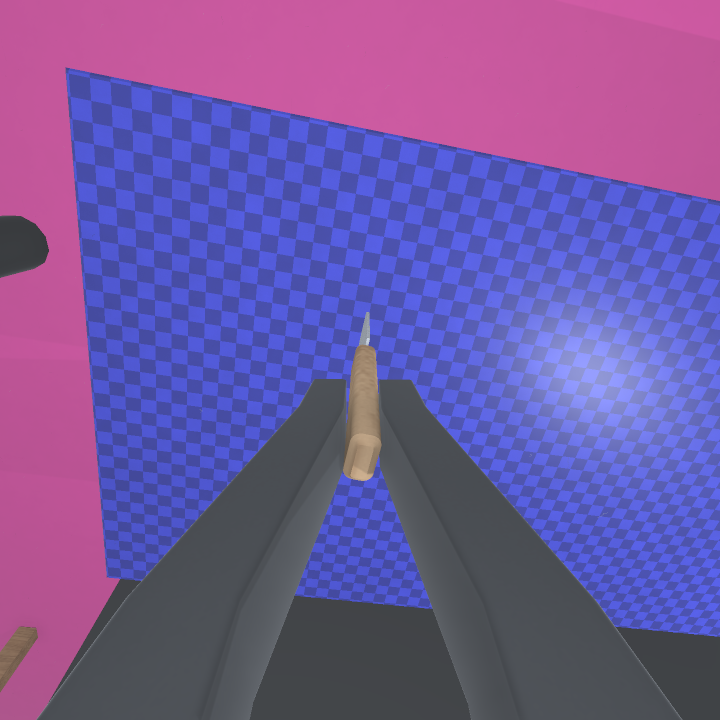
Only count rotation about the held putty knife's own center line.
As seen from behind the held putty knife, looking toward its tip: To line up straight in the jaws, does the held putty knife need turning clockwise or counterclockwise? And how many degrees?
Counterclockwise, 12°
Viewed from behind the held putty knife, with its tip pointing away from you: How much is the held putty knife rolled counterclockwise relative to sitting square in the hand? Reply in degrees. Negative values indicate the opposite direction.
-12
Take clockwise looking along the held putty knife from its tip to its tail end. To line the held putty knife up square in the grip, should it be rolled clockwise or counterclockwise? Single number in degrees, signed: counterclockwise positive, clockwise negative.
-12
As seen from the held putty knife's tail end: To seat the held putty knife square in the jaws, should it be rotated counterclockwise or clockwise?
Counterclockwise
